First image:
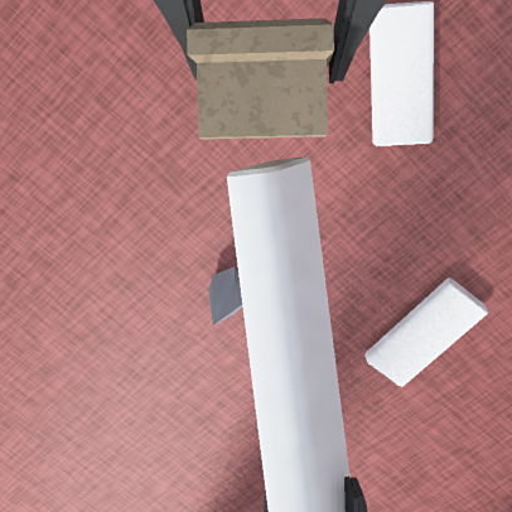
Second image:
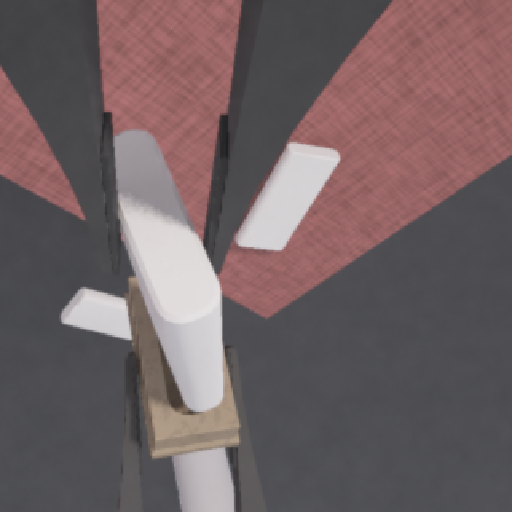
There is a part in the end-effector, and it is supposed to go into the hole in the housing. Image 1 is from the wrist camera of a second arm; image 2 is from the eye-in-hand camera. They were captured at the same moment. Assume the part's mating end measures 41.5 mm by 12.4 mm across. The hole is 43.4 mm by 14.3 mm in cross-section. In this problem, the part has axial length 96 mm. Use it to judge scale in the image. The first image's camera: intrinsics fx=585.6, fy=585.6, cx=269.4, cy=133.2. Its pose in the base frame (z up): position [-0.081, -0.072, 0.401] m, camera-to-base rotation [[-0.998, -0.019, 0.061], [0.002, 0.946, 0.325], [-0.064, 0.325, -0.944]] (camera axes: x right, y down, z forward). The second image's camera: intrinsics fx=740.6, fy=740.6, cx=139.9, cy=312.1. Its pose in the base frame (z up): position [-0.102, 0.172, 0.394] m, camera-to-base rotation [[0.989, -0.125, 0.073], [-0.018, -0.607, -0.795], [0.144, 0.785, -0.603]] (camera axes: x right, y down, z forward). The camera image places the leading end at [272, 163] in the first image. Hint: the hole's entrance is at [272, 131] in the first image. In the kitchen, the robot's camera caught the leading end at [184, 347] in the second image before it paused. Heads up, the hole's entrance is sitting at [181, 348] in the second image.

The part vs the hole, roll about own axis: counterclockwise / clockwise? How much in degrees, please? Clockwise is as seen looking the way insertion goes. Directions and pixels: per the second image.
Counterclockwise, 11°

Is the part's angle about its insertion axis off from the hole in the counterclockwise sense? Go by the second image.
Yes.
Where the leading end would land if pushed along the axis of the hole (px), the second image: [183, 355]

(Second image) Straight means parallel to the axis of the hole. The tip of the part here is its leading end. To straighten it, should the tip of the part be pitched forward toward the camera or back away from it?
The tip should be pitched forward toward the camera.

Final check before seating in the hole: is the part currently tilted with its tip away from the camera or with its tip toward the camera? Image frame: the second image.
It is tilted with its tip 5° away from the camera.

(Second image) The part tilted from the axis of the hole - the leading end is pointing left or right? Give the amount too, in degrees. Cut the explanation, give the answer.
Right, 5°

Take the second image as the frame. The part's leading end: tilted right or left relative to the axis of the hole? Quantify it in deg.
Right, 5°
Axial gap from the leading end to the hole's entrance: 8 mm
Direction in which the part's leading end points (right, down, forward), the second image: [0.11, 0.30, 0.95]
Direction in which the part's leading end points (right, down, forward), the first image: [-0.12, -0.99, 0.01]

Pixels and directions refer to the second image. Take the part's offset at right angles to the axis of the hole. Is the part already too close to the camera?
Yes
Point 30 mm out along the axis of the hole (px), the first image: [275, 248]
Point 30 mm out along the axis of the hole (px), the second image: [185, 315]
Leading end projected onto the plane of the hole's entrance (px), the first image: [271, 131]

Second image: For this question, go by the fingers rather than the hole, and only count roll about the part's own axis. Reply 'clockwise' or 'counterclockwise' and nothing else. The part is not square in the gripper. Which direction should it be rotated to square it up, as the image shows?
clockwise

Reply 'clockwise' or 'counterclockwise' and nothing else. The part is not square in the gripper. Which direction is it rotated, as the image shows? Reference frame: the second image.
counterclockwise
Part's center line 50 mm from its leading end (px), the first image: [297, 363]

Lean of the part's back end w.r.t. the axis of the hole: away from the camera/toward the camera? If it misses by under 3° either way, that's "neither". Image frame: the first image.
Toward

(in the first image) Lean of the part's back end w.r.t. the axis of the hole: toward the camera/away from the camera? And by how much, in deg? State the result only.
Toward, 4°
